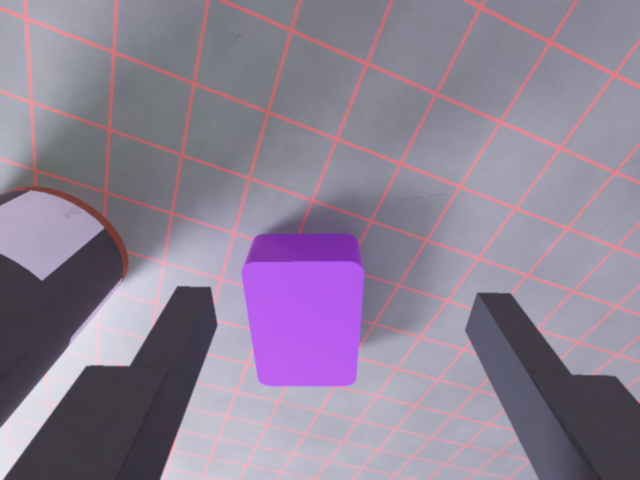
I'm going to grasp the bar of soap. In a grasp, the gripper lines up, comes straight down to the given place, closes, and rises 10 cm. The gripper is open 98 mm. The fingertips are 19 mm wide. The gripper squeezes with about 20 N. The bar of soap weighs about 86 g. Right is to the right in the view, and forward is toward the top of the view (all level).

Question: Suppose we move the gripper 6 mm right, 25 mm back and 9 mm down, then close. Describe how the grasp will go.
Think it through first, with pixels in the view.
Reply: Open fingertips: (242, 333) and (462, 338)
Their height above the table: 36 mm
Way in: clear.
Between the pads: nothing. They close 11 mm short of it.
Answer: The fingers miss it, and close on air.

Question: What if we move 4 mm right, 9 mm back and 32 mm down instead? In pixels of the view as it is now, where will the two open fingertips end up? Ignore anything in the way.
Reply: (244, 273) and (448, 277)

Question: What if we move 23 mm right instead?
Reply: (274, 304) and (528, 310)

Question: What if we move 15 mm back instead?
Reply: (221, 333) and (461, 338)

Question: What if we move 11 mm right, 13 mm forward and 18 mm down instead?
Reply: (250, 251) and (488, 256)
